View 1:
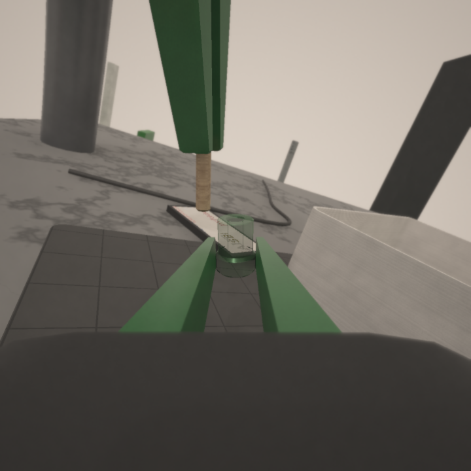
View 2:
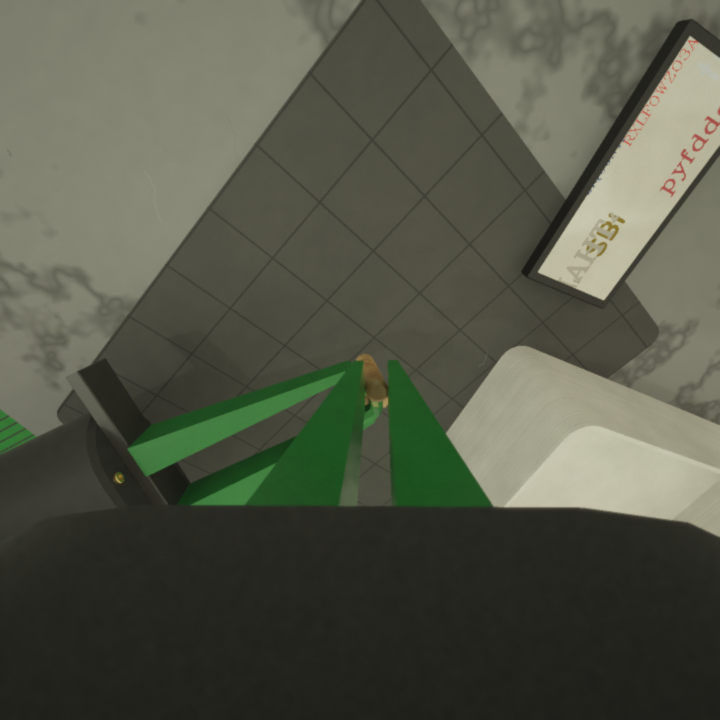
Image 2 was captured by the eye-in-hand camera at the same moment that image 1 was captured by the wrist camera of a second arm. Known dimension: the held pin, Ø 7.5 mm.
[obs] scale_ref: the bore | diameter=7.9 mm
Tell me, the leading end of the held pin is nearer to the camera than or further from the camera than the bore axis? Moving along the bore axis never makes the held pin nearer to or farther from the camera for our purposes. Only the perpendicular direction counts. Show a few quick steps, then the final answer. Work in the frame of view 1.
View 1: tip at [203, 210], bore at [235, 218]
View 2: tip at [364, 362], bore at [361, 404]
Let g be the gap along the axis, d the offset away from view 1's camera, and s the offset to the right in view 1
s ≈ -16.1 mm
In view 1 it looks 4.2 mm out along the axis: 0.95 g + 0.3 d + 0.02 s = 4.2
In view 2 it looks 0.9 mm across the axis (right is positive): 0.87 d + 0.49 s = 0.9
Solving: g = 1.6 mm, d = 10.1 mm
=> Further

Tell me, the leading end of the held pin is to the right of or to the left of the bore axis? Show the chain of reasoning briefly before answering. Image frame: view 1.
Tip at [203, 210], bore at [235, 218]
Gap along the axis ≈ 1.5 mm
Pushed straight in, it lands at [203, 213]
Its miss has a component of 31.9 px to the left
Scale that way ≈ 1.98 px/mm
Offset = 31.9 / 1.98 = 16.1 mm
=> Left

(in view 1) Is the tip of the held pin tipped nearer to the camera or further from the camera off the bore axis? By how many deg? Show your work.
If it were straight, the held pin would be seen about 74° from end-on
It's seen about 80° from end-on
Its back end leans 80 - 74 = 6° further from the camera, so its tip points nearer to the camera
=> Nearer, 6 deg
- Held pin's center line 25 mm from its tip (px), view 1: [203, 161]
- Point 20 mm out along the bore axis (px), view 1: [235, 177]
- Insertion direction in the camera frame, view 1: [0.01, 0.93, 0.36]
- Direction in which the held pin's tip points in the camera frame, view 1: [-0.04, 0.97, 0.25]
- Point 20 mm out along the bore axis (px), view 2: [361, 425]
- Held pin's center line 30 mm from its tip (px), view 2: [375, 386]
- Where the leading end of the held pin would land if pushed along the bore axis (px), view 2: [364, 361]
